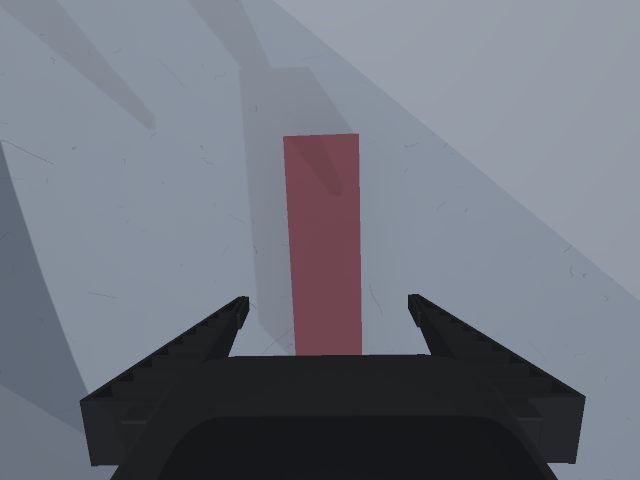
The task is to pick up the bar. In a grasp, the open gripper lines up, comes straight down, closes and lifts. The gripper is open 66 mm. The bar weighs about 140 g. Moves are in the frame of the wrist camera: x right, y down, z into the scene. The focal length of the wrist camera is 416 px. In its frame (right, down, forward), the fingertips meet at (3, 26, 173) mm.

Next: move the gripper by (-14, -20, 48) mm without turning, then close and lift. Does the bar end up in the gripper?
Yes

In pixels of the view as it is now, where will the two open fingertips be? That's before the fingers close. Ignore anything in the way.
(239, 251) and (362, 249)
